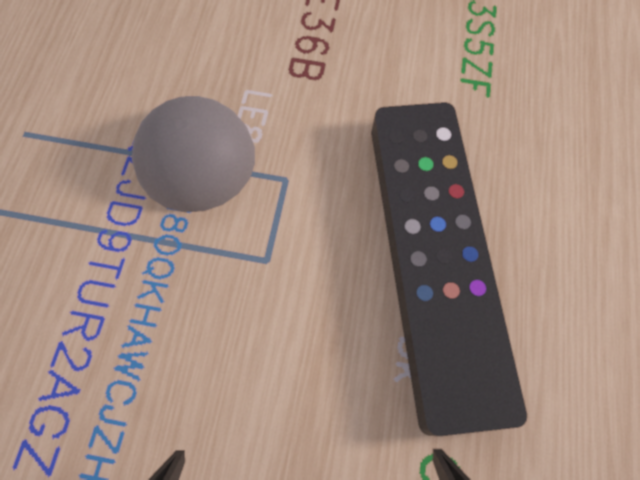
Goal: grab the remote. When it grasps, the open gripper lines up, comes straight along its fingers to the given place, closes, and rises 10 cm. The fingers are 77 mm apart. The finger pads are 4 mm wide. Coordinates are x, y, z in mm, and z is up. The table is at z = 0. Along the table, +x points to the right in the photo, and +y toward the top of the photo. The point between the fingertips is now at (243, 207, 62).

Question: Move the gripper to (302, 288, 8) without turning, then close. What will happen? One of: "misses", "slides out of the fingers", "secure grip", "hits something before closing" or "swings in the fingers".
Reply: secure grip

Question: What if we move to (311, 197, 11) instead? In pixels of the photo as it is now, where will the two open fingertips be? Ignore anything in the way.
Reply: (383, 479) and (574, 477)

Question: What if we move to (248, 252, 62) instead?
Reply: (211, 314) and (436, 314)

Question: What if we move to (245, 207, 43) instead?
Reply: (204, 453) and (427, 452)

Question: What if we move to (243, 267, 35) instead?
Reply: (214, 291) and (405, 291)

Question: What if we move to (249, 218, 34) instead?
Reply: (222, 420) and (428, 419)

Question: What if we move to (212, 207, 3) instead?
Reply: (143, 450) and (327, 448)
